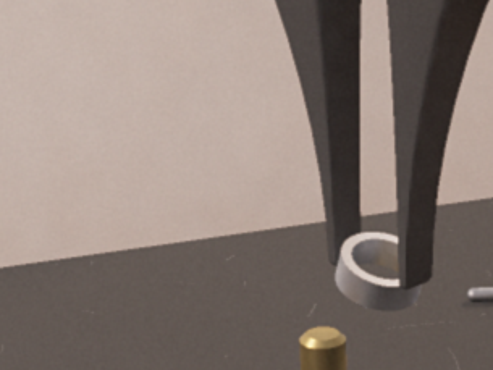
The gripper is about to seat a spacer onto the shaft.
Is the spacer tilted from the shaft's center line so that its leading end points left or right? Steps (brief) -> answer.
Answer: Leading end at [377, 284]
10 mm back along its center line: [383, 259]
If it were straight, that would be at [376, 255]
The difference has a component of 6.9 px right
At about 3.15 px/mm, that's 6.9 / 3.15 = 2.2 mm
Its tail end leans asin(2.2 / 10) = 13° that way, so its leading end points left
Answer: Left
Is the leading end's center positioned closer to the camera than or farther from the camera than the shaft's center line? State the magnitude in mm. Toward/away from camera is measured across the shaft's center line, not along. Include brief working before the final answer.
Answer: Leading end at [377, 284], shaft at [322, 333]
Gap along the axis ≈ 13.5 mm
Pushed straight on, it lands at [377, 323]
Its miss has a component of 9.1 px farther from the camera
Scale that way ≈ 1.19 px/mm
Offset = 9.1 / 1.19 = 7.6 mm
Answer: 7.6 mm farther
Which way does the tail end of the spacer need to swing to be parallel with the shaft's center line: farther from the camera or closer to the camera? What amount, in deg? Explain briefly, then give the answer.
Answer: Leading end at [377, 284]
10 mm back along its center line: [383, 259]
If it were straight, that would be at [376, 255]
The difference has a component of 3.0 px closer to the camera
At about 1.1 px/mm, that's 3.0 / 1.1 = 2.7 mm
Its tail end leans asin(2.7 / 10) = 16° that way, so its leading end points farther from the camera
Answer: 16° farther
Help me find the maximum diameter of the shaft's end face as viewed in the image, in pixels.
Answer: 34
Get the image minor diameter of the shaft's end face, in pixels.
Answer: 13
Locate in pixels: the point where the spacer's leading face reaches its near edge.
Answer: [375, 310]
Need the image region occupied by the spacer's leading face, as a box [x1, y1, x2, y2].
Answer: [335, 257, 419, 311]
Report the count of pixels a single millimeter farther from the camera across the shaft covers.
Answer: 1.2
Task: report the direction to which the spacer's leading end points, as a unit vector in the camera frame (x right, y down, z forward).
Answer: [-0.16, 0.78, 0.61]
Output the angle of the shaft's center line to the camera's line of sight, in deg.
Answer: 67
